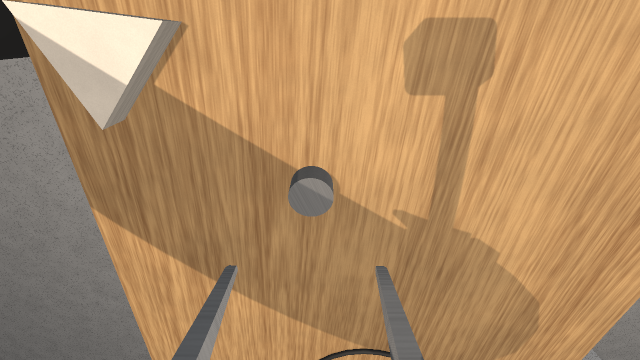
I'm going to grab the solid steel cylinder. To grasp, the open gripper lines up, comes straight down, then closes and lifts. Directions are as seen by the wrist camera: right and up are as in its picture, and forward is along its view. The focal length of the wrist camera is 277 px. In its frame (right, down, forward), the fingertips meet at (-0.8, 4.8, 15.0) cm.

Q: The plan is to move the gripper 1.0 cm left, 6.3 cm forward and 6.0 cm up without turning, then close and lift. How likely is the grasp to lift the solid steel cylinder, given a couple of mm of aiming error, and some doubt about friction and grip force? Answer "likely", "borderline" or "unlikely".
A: unlikely

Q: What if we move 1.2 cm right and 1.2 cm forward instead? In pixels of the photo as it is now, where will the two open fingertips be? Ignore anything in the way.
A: (264, 261) and (392, 261)

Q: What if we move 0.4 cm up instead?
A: (237, 260) and (375, 261)

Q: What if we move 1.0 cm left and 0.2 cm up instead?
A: (218, 263) and (356, 264)

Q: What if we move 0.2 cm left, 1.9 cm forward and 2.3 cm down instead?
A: (243, 295) and (366, 296)

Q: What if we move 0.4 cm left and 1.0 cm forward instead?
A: (235, 262) and (365, 263)

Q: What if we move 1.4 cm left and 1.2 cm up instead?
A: (211, 245) and (349, 245)

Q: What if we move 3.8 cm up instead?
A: (237, 197) and (375, 197)

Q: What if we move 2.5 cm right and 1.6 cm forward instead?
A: (287, 259) and (412, 260)
